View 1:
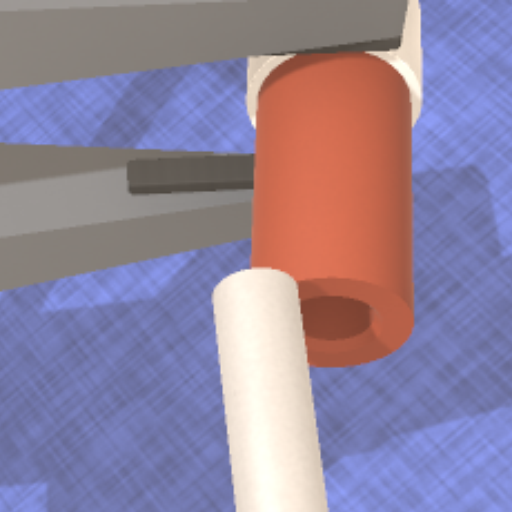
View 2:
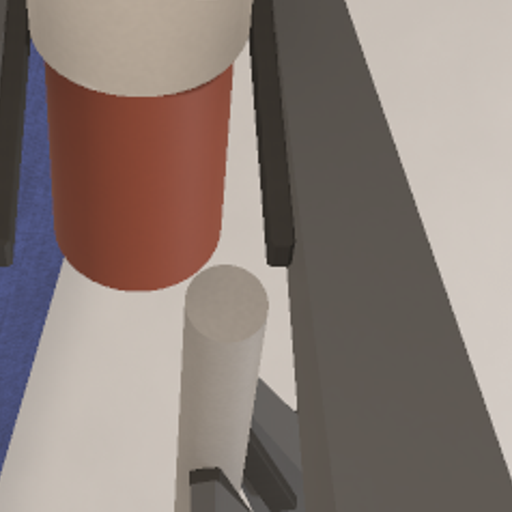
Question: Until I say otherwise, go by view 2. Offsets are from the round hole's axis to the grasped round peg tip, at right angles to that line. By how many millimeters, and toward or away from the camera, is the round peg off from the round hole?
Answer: 9.5 mm toward the camera.
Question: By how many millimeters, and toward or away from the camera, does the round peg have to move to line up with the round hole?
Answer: 9.5 mm away from the camera.
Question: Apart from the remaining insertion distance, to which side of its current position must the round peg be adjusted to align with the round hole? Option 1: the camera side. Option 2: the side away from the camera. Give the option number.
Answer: 2
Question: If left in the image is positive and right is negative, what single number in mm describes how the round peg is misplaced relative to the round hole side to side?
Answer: -11.8 mm
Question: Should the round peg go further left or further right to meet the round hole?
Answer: left
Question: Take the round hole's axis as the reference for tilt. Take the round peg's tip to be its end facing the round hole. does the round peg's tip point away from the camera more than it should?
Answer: no
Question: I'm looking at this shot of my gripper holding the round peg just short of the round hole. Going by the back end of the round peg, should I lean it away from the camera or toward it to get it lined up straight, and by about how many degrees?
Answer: Toward the camera, 8°
